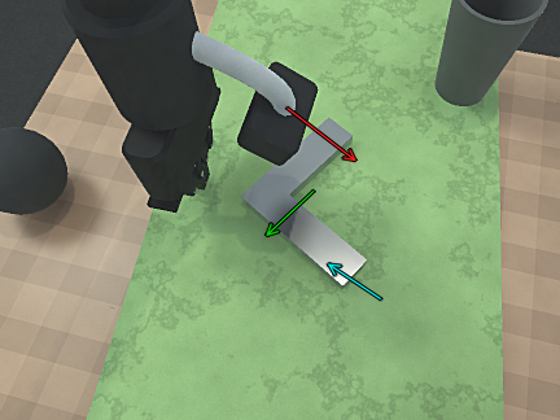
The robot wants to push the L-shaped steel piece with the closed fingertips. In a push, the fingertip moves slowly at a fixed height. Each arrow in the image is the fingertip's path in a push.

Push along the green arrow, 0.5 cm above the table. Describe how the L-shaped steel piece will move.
It slides along with almost no turn.
